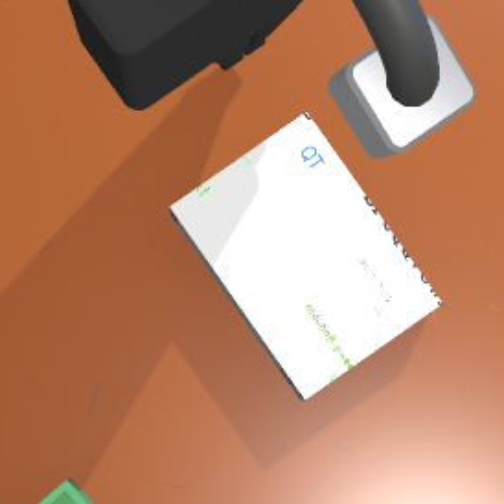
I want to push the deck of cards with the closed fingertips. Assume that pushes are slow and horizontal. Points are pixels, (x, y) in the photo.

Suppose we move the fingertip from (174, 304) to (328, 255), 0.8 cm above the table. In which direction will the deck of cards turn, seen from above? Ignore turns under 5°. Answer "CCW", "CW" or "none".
none
